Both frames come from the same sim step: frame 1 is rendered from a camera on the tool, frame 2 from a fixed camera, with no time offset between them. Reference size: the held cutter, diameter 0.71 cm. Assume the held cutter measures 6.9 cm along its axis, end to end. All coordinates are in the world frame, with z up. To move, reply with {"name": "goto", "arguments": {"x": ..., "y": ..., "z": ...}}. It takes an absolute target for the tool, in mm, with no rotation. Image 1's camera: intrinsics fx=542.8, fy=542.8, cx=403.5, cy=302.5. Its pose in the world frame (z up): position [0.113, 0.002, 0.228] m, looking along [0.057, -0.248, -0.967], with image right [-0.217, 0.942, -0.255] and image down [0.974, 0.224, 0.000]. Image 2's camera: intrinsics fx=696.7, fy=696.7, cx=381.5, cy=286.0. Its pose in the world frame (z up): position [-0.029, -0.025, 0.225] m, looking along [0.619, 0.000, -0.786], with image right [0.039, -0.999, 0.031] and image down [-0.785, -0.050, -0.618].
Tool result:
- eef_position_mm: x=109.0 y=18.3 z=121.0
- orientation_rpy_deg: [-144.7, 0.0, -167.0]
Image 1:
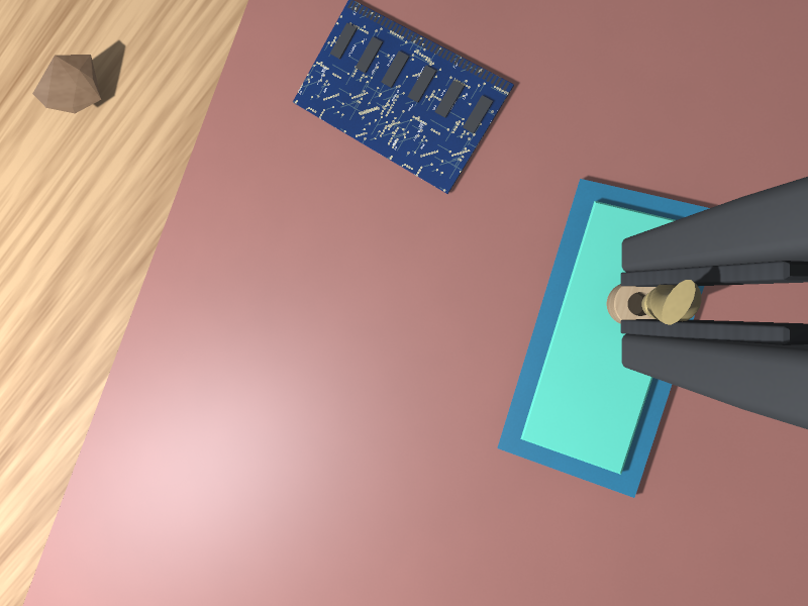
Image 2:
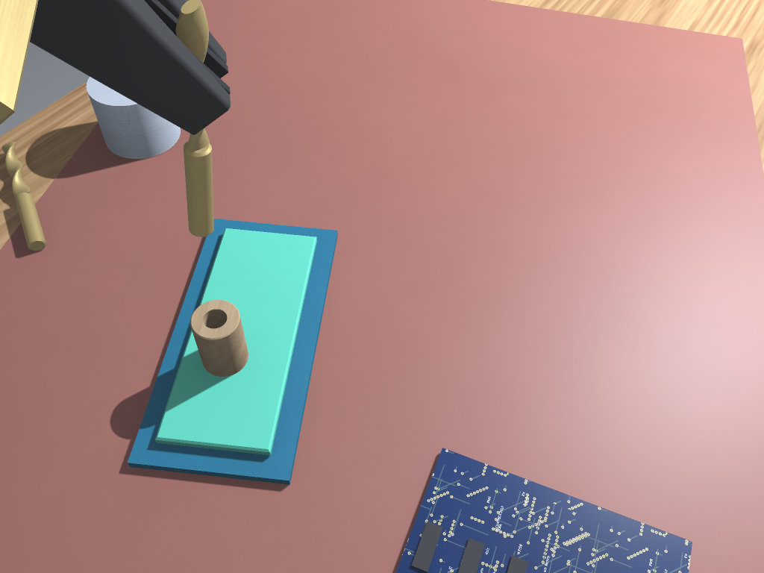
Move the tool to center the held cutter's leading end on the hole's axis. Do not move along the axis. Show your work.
Now at x=109.0 y=18.3 z=121.0
Move by x=-0.7 y=2.8 z=0.0
x: 109.0 - 0.7 = 108.3
y: 18.3 + 2.8 = 21.1
z: 121.0 + 0.0 = 121.0
Final answer: {"name": "goto", "arguments": {"x": 108.3, "y": 21.1, "z": 121.0}}
